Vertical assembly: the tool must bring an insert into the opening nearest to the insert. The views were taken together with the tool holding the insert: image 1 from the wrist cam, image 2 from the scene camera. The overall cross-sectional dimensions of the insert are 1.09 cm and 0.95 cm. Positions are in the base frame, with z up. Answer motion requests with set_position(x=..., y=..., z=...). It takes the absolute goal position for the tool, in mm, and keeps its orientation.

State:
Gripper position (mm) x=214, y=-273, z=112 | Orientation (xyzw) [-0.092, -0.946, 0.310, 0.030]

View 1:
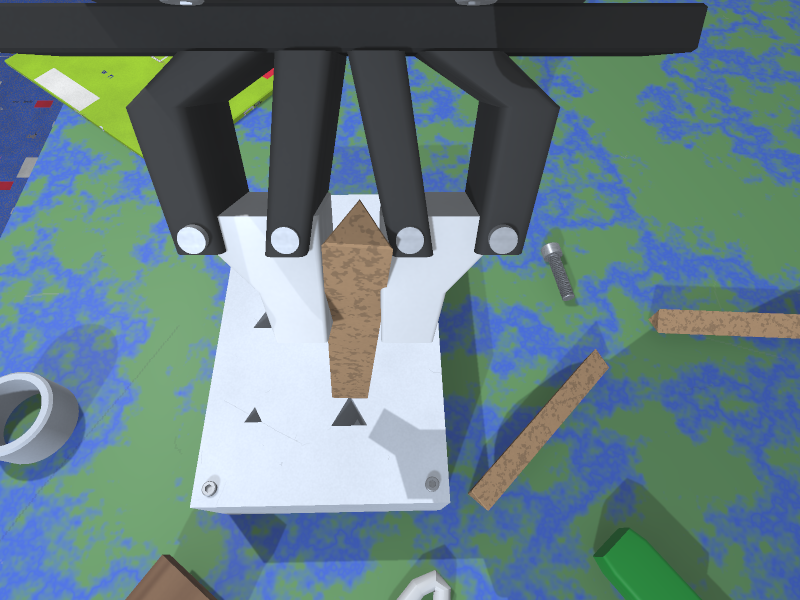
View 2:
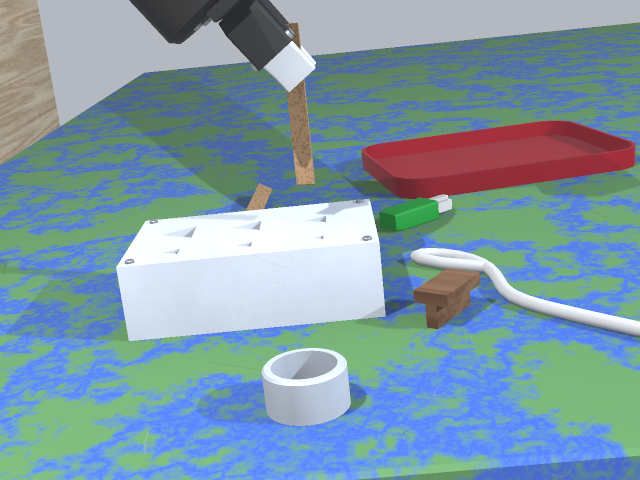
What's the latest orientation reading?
[-0.092, -0.946, 0.310, 0.030]
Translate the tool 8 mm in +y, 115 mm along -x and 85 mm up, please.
set_position(x=99, y=-265, z=197)
